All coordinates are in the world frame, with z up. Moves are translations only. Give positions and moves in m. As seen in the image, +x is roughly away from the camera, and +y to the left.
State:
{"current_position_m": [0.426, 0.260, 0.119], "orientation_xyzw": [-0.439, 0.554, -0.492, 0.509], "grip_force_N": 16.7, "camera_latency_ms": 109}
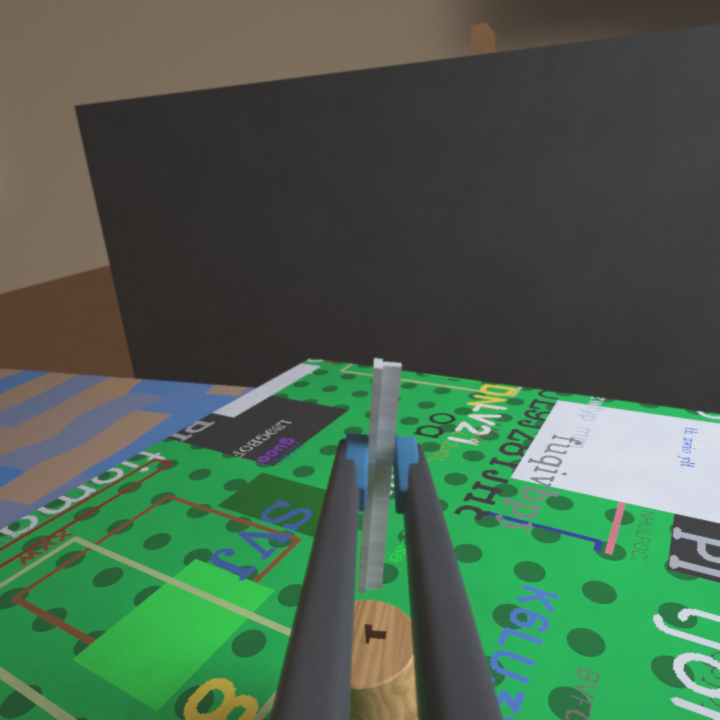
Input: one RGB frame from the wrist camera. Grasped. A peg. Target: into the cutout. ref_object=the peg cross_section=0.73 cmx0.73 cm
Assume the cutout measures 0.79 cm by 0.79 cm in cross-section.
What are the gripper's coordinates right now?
[0.426, 0.260, 0.119]

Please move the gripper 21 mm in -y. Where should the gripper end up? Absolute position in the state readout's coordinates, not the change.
[0.426, 0.239, 0.119]

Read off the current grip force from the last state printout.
16.7 N
